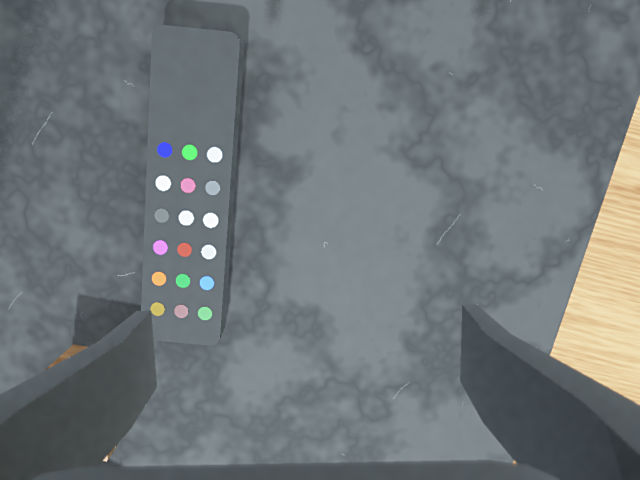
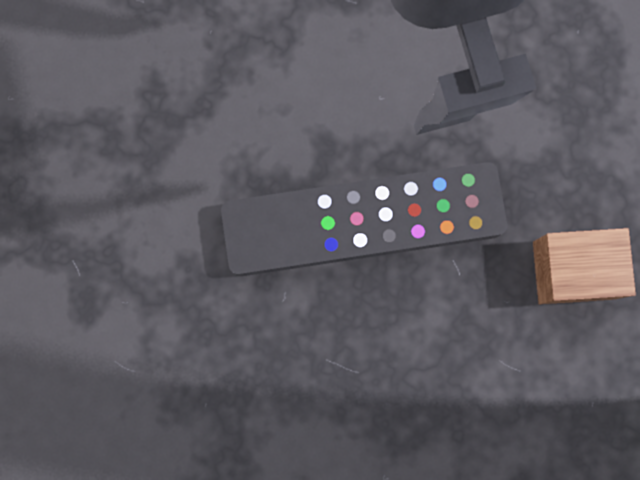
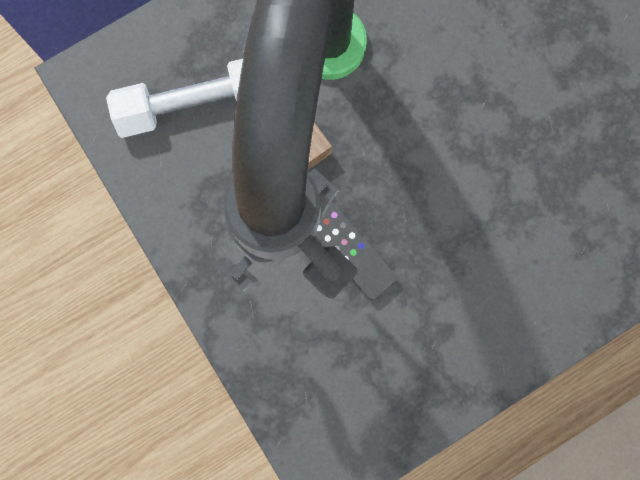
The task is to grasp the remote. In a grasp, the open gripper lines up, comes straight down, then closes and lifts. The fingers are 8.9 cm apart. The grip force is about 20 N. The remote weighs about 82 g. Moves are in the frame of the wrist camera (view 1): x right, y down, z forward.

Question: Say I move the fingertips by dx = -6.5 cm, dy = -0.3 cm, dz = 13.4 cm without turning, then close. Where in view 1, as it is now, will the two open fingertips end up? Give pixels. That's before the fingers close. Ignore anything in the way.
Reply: (102, 295) and (273, 292)

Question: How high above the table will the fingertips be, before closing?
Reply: 0.8 cm

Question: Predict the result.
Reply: It's held firmly, and lifts cleanly.

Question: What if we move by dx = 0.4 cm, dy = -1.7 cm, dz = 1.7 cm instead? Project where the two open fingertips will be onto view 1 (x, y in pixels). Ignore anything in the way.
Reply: (181, 284) and (460, 279)

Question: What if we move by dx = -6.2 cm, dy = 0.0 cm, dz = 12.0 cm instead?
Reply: (96, 304) and (276, 300)

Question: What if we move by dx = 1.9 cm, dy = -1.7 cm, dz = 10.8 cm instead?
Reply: (258, 270) and (446, 266)

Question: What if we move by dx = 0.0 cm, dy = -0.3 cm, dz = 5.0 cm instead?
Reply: (192, 315) and (428, 310)
